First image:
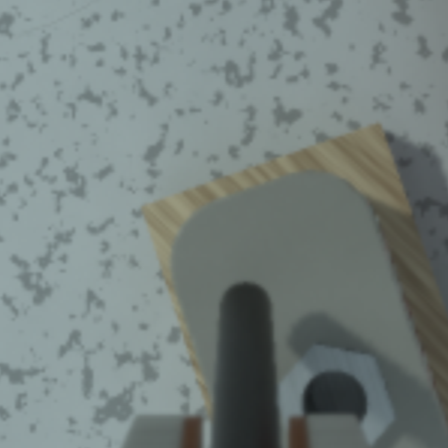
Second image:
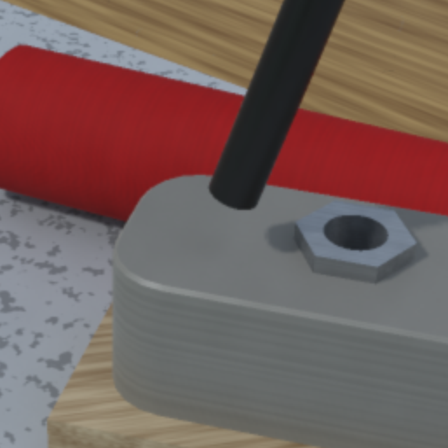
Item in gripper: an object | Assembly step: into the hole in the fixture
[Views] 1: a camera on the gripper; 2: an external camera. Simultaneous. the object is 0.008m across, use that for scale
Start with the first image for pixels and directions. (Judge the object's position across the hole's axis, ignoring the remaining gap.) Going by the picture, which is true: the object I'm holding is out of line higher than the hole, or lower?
higher

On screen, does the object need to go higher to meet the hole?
No

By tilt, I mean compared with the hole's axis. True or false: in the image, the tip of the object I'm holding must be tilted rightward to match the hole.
True

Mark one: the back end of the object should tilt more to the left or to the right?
left

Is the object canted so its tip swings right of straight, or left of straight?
Left

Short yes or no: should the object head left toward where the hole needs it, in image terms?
No

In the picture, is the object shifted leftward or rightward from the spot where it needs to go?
It's shifted leftward.

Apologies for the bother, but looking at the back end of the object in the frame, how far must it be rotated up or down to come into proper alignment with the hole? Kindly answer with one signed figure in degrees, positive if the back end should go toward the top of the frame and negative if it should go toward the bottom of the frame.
+14.6°

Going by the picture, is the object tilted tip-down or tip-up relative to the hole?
tip-up
